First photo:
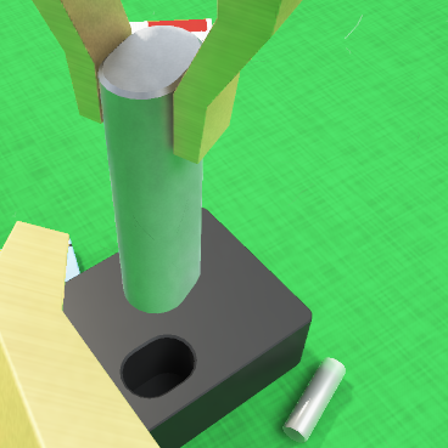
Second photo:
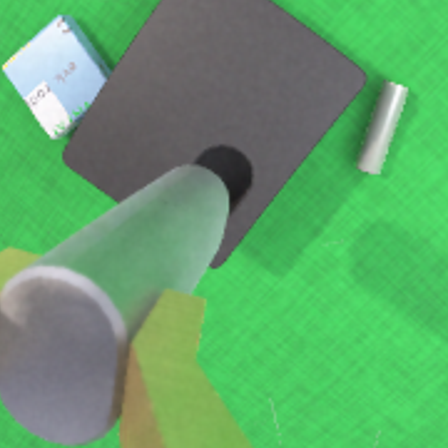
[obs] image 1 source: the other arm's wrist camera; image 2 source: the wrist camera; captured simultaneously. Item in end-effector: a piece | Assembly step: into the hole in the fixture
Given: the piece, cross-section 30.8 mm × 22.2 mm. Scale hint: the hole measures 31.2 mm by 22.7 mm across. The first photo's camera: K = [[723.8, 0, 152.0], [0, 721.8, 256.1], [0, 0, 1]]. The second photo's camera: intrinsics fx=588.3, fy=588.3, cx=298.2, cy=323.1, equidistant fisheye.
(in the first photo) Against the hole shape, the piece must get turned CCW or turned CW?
CW
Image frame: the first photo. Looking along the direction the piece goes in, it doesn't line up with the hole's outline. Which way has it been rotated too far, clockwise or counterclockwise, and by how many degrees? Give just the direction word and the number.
counterclockwise 22
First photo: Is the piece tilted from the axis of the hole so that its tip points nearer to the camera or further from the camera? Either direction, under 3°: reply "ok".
ok
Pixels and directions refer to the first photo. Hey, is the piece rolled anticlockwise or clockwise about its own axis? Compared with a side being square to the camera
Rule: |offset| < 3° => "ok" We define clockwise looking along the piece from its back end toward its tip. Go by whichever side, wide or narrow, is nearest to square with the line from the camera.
clockwise
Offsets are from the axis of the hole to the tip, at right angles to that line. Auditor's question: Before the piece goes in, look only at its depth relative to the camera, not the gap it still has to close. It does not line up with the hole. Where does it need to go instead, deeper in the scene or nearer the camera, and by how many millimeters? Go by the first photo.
Nearer the camera, 1.9 mm
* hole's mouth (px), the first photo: (158, 365)
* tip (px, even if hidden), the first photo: (162, 280)
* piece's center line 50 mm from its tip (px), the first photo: (157, 179)
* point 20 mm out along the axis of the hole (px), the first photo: (157, 340)
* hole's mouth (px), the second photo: (216, 185)
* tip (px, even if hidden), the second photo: (189, 216)
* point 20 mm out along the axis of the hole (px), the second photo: (206, 196)
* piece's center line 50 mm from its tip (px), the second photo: (136, 271)
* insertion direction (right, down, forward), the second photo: [0.03, -0.42, 0.91]
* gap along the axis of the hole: 57.9 mm
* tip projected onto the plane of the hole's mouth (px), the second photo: (220, 178)
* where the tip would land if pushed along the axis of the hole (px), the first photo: (164, 361)
